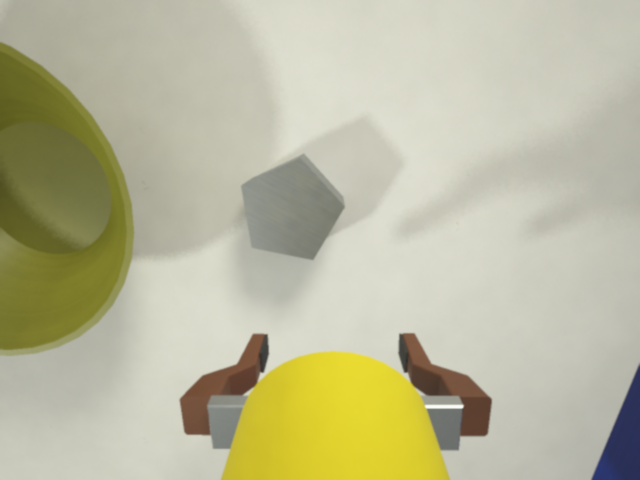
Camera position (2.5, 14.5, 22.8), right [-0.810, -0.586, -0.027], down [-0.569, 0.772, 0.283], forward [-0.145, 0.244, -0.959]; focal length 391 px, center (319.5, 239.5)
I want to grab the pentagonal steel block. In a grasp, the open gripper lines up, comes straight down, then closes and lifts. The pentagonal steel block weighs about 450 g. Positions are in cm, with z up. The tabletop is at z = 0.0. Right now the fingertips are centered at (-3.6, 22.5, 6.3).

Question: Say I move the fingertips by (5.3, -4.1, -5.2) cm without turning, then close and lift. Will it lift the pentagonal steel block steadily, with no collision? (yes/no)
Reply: yes
